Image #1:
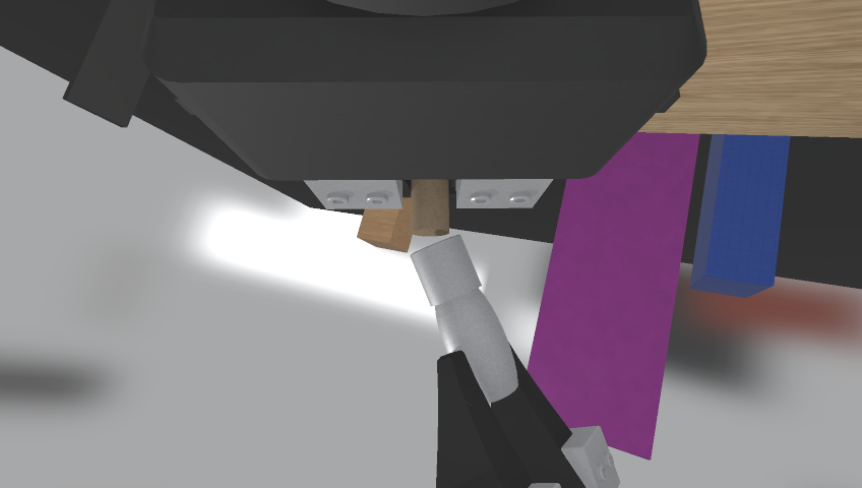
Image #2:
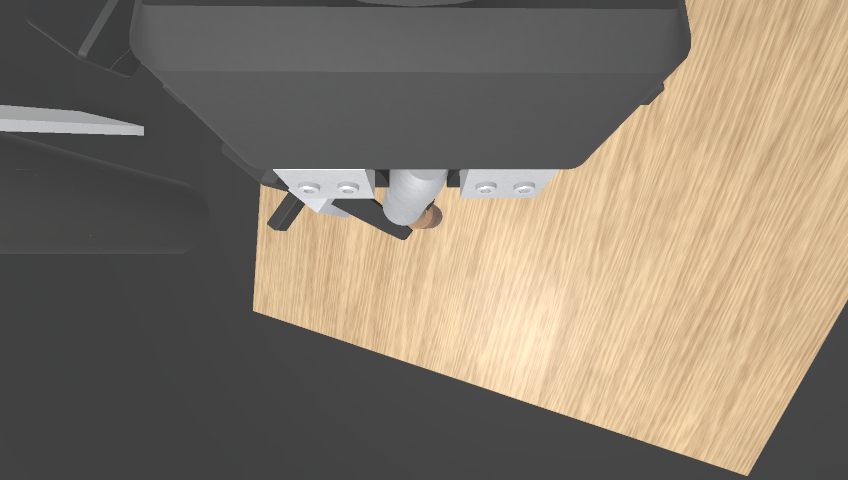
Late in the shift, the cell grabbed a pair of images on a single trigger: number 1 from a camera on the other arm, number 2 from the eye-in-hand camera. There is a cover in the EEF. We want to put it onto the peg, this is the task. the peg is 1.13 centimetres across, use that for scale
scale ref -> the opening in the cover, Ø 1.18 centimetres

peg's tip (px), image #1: [430, 232]
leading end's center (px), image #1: [435, 244]
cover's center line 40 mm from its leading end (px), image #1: [487, 371]
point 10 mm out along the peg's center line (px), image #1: [430, 266]
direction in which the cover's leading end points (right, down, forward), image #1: [-0.38, -0.92, 0.05]
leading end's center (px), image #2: [402, 206]
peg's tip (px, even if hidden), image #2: [399, 207]
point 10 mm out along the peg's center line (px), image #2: [394, 205]
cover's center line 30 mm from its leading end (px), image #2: [415, 179]
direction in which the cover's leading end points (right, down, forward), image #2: [-0.21, 0.20, 0.96]
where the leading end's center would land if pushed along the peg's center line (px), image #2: [403, 206]
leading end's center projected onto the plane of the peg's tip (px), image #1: [434, 233]

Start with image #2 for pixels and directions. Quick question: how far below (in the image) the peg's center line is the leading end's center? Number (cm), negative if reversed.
0.0

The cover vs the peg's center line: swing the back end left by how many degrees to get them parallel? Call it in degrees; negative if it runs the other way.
+17

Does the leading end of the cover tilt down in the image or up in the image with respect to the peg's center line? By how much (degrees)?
down, 14 deg

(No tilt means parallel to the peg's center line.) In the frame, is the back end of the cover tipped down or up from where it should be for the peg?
up

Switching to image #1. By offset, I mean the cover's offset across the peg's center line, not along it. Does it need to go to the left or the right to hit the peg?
left

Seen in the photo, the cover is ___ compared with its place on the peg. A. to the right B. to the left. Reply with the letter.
A
